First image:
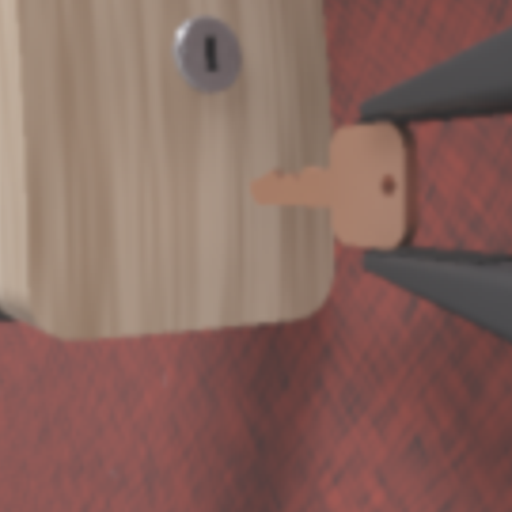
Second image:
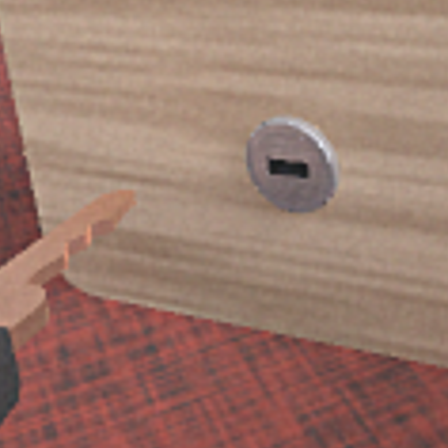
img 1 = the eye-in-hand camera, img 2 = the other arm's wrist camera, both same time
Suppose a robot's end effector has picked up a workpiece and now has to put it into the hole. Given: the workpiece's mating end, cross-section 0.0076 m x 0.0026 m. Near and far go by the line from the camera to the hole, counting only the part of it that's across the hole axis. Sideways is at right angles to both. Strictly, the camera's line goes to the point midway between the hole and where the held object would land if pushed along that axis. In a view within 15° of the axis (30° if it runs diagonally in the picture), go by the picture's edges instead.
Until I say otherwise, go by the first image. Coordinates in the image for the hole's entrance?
[210, 53]
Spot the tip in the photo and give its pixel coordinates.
[254, 186]
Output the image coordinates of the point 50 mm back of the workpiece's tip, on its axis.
[406, 185]
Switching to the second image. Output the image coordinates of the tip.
[129, 196]
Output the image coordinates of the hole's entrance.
[288, 168]
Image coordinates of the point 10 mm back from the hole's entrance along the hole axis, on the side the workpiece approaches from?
[257, 196]
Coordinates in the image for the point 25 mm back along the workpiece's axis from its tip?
[30, 271]
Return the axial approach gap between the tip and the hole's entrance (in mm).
6.4 mm
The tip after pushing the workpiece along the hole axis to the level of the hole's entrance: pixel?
[151, 180]
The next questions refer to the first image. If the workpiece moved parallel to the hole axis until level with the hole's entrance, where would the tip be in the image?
[239, 186]
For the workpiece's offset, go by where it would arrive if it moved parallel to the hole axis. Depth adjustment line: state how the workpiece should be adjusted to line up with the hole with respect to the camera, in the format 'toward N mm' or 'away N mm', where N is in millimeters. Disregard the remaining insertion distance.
toward 2.5 mm
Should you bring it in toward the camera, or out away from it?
In toward the camera
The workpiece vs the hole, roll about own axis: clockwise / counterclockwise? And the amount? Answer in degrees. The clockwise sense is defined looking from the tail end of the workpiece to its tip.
0°
